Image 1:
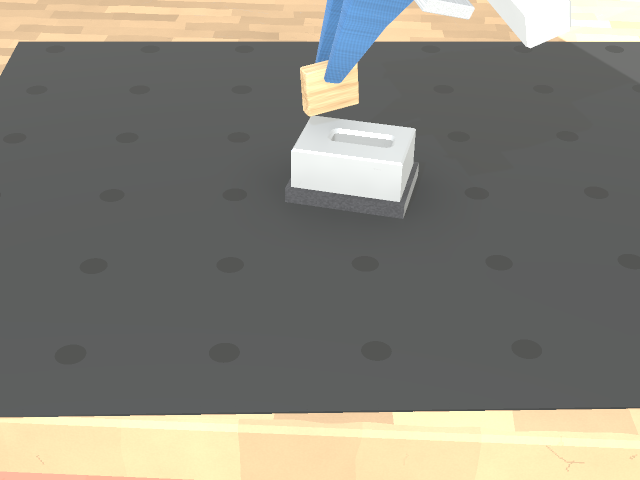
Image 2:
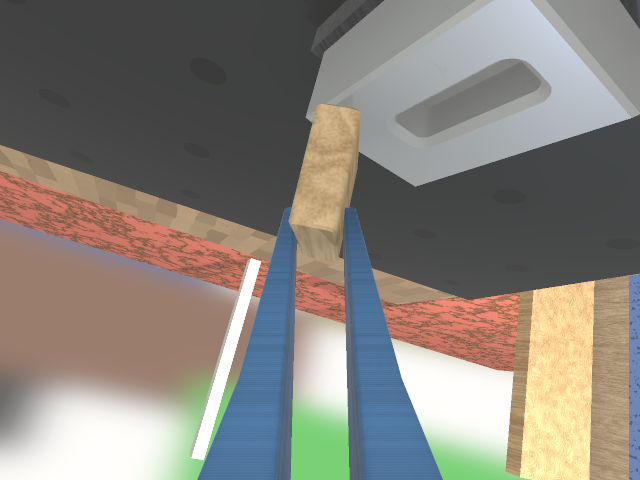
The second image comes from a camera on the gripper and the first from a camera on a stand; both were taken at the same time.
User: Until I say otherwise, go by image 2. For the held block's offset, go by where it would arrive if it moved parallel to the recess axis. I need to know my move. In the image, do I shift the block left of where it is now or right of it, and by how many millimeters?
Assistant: Right of it, 22.2 mm
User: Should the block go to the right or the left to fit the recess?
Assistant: It should go to the right.
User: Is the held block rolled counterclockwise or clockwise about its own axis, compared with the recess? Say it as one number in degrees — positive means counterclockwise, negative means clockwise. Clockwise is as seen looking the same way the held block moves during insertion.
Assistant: 38
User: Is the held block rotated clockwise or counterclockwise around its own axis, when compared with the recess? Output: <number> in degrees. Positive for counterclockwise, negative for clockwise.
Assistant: 38
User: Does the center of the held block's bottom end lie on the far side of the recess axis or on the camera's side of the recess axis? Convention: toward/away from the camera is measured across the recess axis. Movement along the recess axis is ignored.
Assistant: far side
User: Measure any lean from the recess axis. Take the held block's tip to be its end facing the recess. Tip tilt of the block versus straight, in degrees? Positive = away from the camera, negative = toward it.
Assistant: -5°
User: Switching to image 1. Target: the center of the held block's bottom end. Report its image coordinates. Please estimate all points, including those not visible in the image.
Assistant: x=331, y=107
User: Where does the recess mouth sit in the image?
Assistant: x=361, y=137
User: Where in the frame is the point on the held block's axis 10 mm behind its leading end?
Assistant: x=330, y=88
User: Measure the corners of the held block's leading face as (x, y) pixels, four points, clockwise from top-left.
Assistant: x=303, y=110, x=352, y=97, x=358, y=103, x=309, y=116
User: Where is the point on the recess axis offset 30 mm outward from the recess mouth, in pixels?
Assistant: x=364, y=79
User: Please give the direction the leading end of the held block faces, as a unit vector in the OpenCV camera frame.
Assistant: [0.06, 0.80, 0.59]
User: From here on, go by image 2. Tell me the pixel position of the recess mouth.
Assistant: x=458, y=111
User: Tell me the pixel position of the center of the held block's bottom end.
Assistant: x=339, y=140
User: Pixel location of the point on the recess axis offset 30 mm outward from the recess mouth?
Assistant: x=437, y=254
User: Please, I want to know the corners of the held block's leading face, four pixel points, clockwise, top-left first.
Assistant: x=319, y=102, x=359, y=108, x=355, y=168, x=325, y=163
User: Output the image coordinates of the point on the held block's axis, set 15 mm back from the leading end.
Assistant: x=324, y=206
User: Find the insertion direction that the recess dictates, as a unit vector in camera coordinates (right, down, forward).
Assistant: [0.23, -0.92, 0.32]
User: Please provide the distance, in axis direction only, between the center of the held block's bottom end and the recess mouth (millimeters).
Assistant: 7.3
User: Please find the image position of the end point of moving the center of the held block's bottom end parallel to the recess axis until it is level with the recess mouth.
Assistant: x=347, y=111
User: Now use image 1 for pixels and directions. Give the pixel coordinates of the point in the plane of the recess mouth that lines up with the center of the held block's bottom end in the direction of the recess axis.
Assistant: x=330, y=120
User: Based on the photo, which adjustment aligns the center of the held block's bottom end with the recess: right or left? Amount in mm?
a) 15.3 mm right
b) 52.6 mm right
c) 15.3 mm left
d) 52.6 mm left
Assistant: a
